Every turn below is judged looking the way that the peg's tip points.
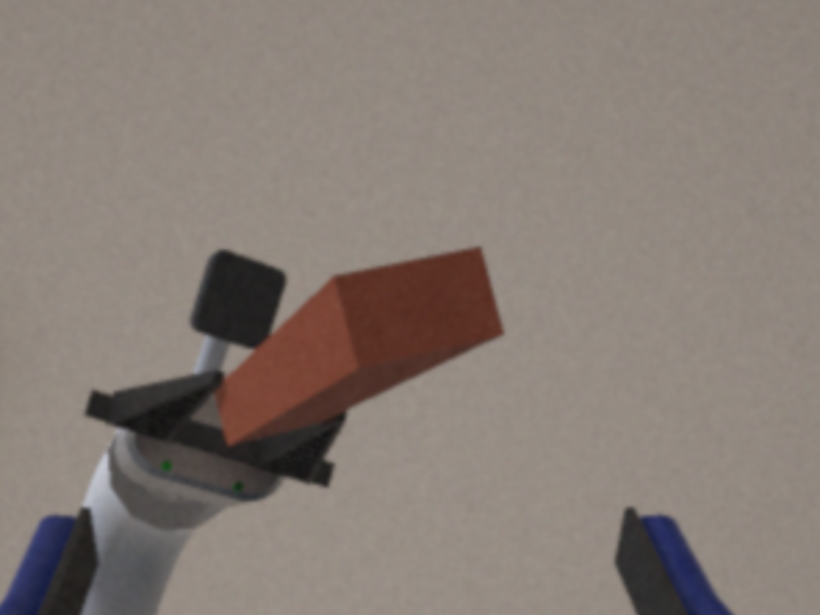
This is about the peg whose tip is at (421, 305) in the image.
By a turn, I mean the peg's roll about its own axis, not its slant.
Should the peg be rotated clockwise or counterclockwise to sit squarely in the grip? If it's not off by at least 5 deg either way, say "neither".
counterclockwise
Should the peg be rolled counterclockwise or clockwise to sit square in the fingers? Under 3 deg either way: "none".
counterclockwise
